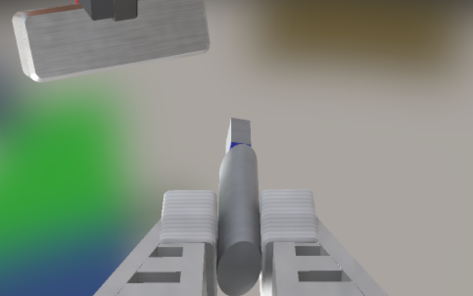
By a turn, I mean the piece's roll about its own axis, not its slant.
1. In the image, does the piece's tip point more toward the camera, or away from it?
Away
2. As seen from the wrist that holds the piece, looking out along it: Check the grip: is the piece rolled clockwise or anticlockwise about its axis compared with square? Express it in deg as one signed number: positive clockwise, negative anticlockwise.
+11
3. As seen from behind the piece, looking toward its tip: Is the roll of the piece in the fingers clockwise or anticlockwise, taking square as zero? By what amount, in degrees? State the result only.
Clockwise, 11 degrees
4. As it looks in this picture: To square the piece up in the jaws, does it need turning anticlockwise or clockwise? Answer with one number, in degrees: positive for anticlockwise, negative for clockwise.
+11
